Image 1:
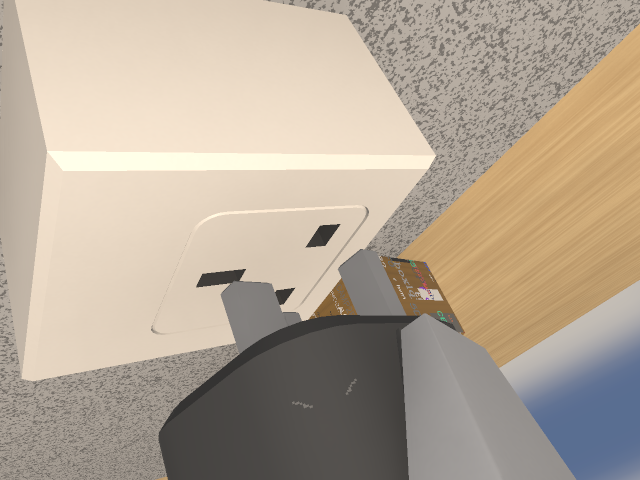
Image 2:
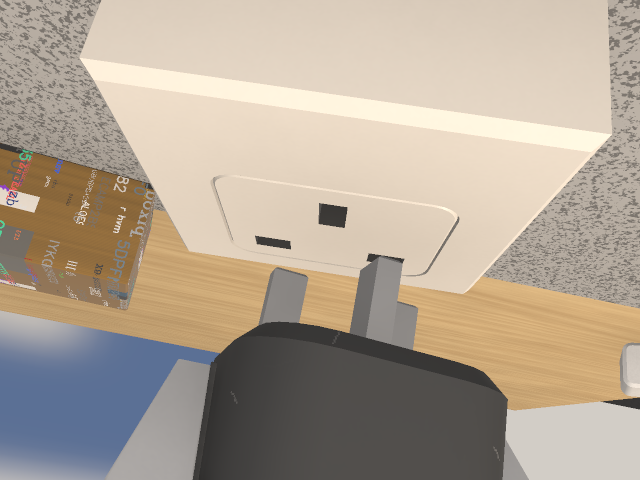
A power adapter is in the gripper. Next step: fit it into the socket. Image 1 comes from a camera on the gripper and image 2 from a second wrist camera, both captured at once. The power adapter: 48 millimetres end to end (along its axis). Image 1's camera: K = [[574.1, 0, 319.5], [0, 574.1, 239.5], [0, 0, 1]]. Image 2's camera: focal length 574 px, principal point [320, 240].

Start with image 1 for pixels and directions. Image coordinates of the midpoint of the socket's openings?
[257, 273]
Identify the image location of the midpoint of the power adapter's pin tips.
[278, 288]
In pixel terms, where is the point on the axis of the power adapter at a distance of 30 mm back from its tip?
[342, 457]
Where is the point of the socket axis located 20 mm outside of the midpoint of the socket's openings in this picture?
[295, 369]
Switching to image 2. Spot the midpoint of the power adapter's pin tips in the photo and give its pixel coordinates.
[364, 276]
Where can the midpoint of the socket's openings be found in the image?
[330, 232]
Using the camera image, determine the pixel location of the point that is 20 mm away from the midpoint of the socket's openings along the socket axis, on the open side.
[312, 343]
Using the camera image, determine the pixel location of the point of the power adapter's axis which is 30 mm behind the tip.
[332, 459]
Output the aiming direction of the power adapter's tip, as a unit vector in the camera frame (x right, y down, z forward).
[0.19, -0.91, 0.37]
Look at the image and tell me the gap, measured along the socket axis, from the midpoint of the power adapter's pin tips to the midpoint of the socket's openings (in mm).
7.4 mm
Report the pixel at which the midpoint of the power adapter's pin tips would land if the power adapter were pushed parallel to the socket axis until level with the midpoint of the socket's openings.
[369, 236]
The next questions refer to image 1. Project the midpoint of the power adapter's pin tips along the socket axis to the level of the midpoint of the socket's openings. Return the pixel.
[264, 253]
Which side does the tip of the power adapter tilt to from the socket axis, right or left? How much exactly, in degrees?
right, 1°
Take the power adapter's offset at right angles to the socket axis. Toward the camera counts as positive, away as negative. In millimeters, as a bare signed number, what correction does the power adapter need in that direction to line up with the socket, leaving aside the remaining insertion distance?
-6.5
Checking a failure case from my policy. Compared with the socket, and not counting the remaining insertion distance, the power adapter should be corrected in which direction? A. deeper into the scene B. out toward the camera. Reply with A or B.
A
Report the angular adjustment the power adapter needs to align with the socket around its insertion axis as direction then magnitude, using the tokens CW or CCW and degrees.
CCW 16
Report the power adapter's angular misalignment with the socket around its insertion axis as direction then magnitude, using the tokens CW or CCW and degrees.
CW 16
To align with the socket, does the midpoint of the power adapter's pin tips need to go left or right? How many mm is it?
left, 2.6 mm
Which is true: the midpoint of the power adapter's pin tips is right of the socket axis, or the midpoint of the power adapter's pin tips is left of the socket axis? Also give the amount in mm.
right, 2.6 mm
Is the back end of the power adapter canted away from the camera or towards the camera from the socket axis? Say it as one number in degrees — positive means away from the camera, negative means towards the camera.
1
